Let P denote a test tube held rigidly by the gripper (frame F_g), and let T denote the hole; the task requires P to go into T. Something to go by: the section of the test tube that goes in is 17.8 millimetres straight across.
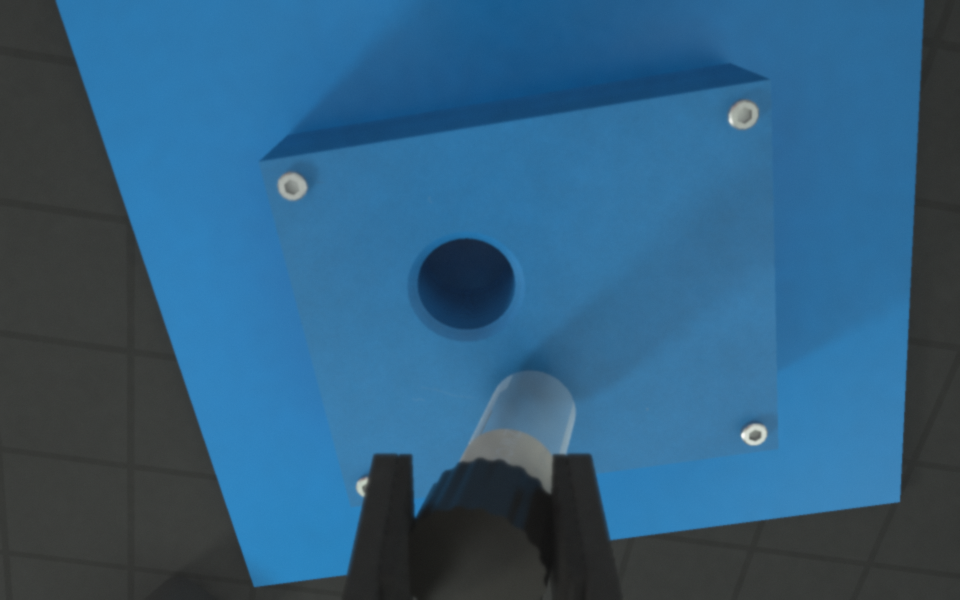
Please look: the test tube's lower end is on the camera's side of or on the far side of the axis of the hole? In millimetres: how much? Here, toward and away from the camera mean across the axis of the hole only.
Far side, 26.1 mm
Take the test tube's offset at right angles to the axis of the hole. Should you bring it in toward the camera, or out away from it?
In toward the camera
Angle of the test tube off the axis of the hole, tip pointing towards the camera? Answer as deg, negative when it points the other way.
-4.8
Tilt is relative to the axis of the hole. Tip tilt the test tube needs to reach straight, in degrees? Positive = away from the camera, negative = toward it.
-4.8°
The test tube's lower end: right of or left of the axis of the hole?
Right
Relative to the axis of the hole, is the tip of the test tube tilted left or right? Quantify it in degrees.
Right, 12.7°
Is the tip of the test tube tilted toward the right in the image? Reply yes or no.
yes
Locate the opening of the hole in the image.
x=466, y=288
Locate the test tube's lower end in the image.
x=533, y=407
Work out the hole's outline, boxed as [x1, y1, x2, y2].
[416, 241, 515, 333]
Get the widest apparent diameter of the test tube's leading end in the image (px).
76 px
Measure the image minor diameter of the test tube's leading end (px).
67 px
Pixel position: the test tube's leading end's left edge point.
x=496, y=406
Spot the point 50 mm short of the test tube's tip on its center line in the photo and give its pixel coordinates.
x=482, y=545
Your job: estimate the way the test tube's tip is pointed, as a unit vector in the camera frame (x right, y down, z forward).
[0.22, -0.32, 0.92]
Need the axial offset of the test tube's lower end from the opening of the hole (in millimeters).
4.6 mm
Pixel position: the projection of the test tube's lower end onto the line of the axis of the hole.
x=466, y=296
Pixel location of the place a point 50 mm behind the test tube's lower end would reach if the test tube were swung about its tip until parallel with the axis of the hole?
x=554, y=568
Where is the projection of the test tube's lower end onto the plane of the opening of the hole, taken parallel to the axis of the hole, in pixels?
x=532, y=397
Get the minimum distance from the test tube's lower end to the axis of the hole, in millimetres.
28.9 mm
